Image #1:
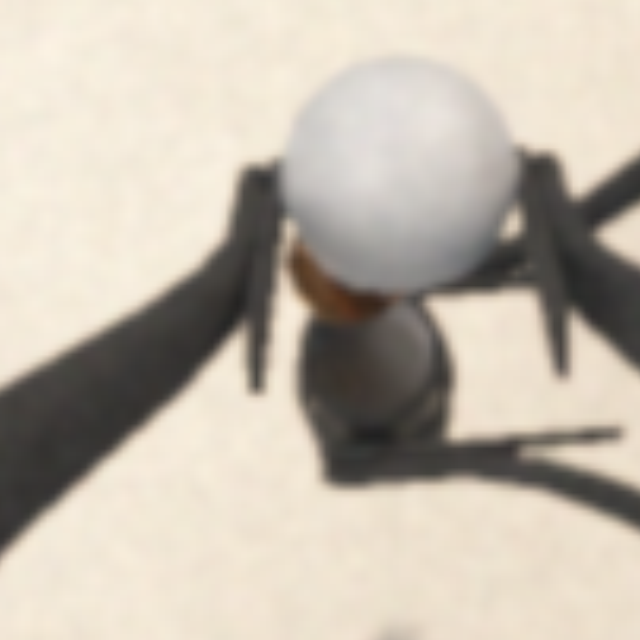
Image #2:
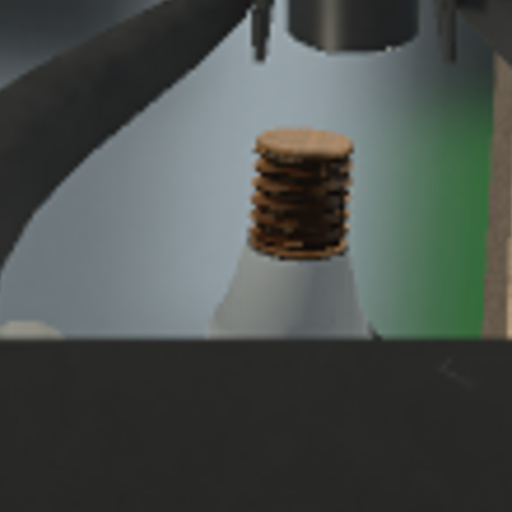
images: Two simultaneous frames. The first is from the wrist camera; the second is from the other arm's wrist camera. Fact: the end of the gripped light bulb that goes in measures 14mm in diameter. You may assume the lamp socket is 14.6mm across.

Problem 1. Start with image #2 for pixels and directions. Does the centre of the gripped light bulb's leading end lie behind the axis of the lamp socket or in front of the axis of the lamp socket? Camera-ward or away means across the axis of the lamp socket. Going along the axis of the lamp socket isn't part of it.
behind
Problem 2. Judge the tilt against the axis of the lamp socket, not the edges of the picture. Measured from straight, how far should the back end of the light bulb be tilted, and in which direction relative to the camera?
13°, away from the camera
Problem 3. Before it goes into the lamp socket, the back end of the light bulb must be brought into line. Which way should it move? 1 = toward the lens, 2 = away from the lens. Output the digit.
2
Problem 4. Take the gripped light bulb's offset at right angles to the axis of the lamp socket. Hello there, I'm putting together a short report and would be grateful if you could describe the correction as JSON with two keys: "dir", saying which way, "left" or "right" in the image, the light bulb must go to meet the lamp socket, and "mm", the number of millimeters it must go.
{"dir": "right", "mm": 6.4}
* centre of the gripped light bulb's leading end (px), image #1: [344, 267]
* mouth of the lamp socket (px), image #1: [371, 351]
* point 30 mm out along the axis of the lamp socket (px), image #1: [362, 296]
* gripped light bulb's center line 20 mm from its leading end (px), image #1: [381, 204]
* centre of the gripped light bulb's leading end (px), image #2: [305, 139]
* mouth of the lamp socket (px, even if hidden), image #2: [353, 28]
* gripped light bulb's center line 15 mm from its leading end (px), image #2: [296, 251]
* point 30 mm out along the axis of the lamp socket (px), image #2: [352, 235]
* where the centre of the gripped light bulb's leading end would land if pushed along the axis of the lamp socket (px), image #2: [305, 22]
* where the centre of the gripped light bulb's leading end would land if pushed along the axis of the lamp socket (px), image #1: [351, 300]
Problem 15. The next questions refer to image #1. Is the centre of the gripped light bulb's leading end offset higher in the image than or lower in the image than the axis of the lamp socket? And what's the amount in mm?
6.2 mm higher
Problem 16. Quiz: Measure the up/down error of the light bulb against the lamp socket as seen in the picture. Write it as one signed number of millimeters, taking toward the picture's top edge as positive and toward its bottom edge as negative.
+6.2 mm
